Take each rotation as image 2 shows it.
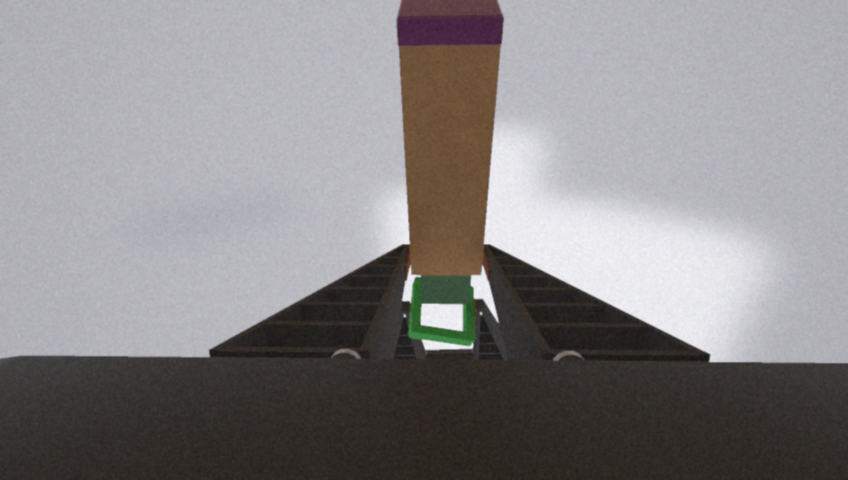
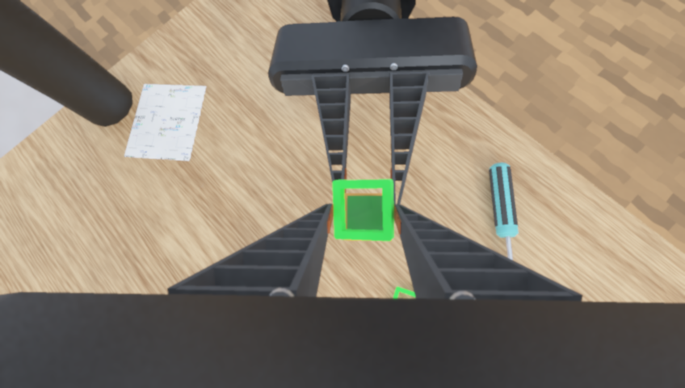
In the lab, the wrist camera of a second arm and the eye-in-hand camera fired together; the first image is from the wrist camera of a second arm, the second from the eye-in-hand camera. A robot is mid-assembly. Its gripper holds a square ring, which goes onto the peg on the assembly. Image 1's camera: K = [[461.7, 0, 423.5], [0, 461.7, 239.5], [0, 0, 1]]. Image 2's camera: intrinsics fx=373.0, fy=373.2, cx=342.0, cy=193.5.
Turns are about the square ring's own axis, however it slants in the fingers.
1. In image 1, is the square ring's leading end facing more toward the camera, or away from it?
Toward

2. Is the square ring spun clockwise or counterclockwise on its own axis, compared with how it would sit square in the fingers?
Counterclockwise

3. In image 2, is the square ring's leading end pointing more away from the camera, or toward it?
Away
